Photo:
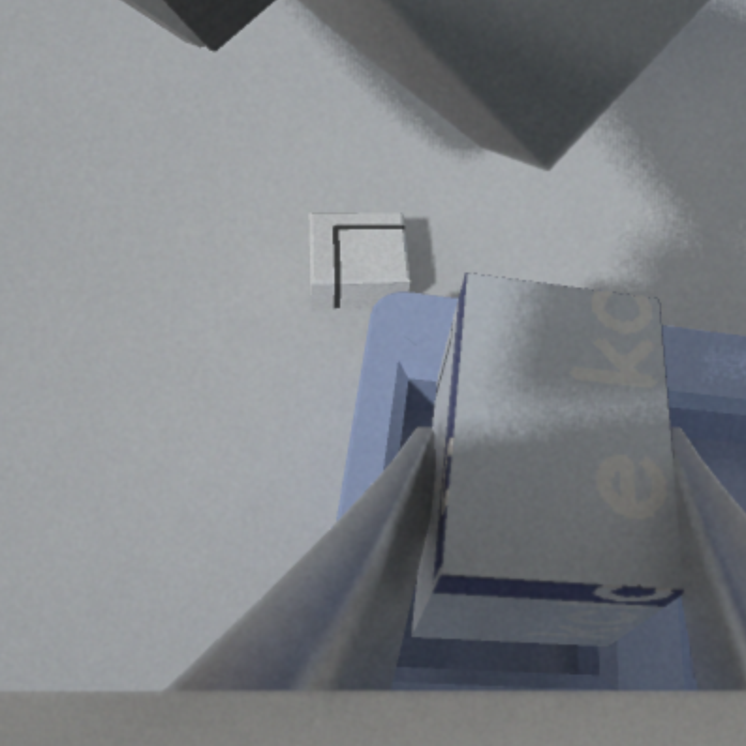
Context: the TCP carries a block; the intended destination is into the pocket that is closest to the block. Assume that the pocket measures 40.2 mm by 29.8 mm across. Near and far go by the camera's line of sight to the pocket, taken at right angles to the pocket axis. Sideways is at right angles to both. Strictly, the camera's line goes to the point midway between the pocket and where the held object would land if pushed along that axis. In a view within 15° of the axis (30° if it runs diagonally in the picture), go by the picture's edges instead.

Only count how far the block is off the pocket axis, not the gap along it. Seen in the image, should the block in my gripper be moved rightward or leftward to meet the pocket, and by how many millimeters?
Leftward, 1.5 mm
